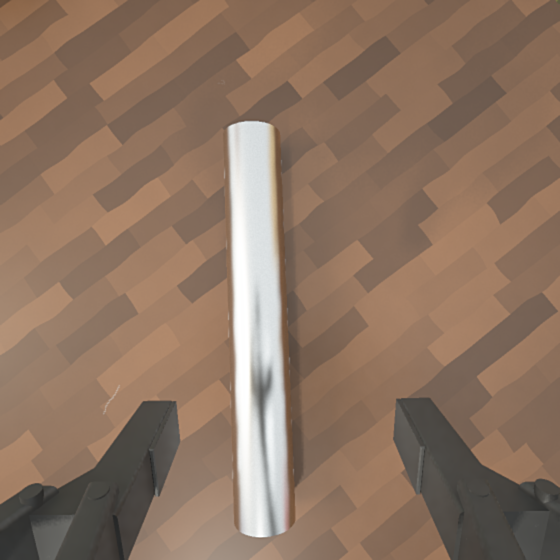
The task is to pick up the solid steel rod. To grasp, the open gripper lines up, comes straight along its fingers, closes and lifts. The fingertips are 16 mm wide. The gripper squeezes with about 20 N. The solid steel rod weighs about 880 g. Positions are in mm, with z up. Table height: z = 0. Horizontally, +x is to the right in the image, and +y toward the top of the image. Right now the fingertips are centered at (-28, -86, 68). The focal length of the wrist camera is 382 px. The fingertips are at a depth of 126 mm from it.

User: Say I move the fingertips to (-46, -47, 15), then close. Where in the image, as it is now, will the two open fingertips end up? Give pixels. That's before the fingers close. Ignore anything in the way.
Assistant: (174, 304) and (323, 302)

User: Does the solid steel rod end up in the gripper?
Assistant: Yes
